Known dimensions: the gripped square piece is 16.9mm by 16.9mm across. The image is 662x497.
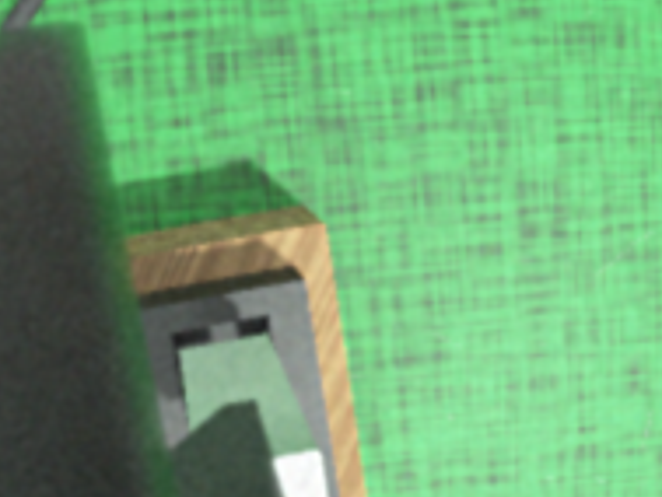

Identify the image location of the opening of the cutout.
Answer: (227, 370)
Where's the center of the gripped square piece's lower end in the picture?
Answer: (231, 384)
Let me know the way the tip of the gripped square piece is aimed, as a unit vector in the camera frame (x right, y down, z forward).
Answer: [-0.09, -0.33, 0.94]
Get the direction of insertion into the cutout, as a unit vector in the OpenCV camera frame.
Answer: [-0.09, -0.33, 0.94]
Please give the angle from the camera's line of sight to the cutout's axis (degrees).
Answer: 14
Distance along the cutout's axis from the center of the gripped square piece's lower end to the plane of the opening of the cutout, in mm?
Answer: Can't tell exactly from nearly end-on: probably 5 to 31 mm. A side view would help.
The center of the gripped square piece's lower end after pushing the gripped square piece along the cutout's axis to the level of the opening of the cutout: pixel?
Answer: (227, 369)
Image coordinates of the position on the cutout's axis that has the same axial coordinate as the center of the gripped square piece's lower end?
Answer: (231, 385)
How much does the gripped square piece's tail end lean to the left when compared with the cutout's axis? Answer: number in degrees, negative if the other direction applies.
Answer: 0
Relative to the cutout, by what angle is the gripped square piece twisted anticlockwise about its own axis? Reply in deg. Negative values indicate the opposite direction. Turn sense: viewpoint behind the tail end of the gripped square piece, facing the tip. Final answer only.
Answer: 0
